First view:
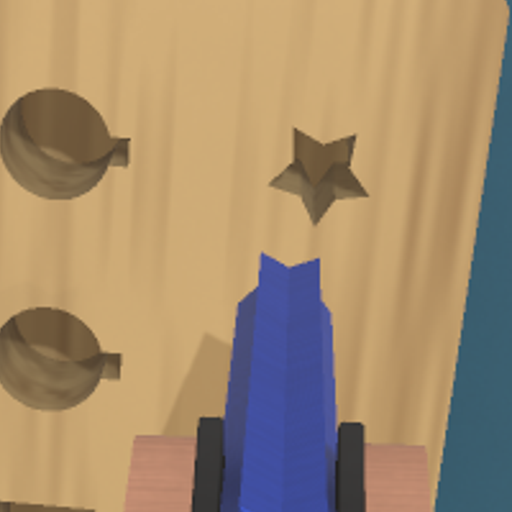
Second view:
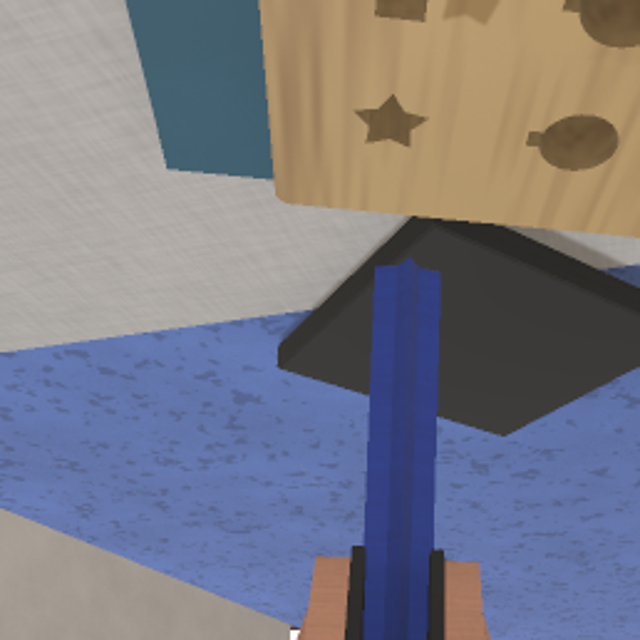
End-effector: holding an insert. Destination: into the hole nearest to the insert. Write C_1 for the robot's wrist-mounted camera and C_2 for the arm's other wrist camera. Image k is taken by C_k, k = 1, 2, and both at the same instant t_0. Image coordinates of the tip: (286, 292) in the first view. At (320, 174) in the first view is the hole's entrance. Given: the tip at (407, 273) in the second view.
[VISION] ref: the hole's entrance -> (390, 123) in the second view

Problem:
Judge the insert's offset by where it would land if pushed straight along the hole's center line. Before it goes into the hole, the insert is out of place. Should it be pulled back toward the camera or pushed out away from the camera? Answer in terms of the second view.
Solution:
Pushed out
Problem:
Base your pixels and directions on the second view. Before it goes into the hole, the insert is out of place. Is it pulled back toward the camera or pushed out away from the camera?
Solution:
Pulled back
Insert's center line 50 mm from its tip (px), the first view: (279, 499)
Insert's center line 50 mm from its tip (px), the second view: (395, 618)
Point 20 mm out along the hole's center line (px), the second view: (385, 240)
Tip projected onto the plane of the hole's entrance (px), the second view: (413, 101)
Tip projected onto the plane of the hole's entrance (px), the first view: (288, 214)
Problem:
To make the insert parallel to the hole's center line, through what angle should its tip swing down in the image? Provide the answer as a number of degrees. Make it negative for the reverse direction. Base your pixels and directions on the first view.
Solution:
-1
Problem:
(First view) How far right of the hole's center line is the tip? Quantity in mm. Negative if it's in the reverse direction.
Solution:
-3.6
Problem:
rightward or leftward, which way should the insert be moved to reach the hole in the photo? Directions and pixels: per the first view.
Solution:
rightward
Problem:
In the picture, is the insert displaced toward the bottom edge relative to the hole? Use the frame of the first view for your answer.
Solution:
Yes
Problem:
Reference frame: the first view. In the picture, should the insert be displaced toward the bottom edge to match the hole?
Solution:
No
